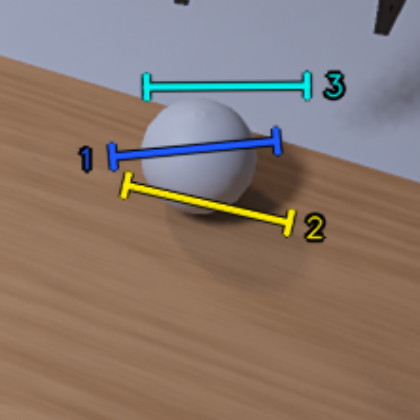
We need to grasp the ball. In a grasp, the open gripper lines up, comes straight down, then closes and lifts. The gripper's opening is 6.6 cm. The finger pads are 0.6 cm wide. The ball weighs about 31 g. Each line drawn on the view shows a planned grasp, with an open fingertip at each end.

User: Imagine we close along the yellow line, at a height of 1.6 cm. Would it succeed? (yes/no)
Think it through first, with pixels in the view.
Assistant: Open fingertips: (126, 185) and (289, 222)
Way in: clear.
The fingers overlap it by 2.5 cm from their tips.
They meet a corner or a slope.
That's too steep for friction to hold.
Answer: no
